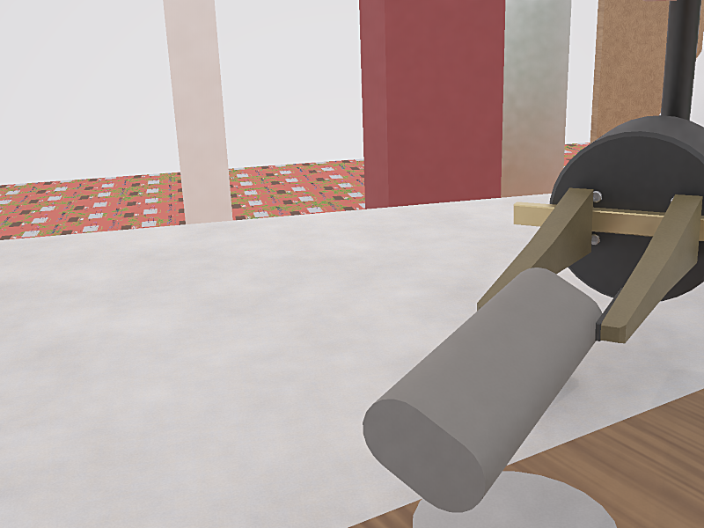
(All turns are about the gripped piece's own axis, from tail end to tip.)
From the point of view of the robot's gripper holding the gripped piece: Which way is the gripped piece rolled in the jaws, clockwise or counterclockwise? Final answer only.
counterclockwise
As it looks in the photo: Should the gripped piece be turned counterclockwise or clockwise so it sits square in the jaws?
counterclockwise
